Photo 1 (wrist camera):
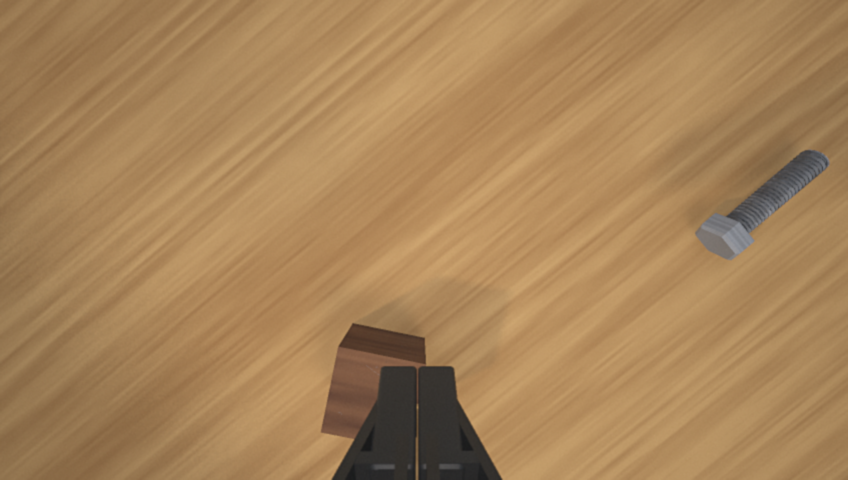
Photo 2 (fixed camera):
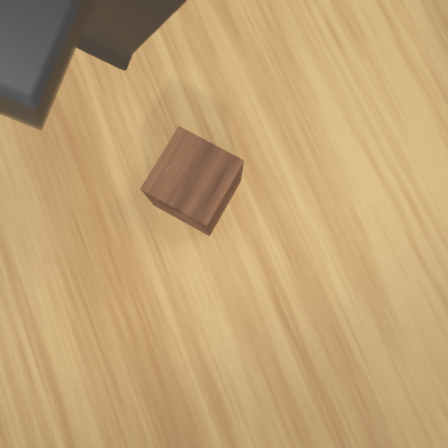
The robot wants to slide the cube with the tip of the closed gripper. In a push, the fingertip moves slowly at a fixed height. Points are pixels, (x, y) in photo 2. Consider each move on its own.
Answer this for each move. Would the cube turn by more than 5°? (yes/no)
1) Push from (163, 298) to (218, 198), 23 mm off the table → yes
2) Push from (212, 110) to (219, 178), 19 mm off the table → yes
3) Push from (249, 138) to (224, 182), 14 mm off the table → yes
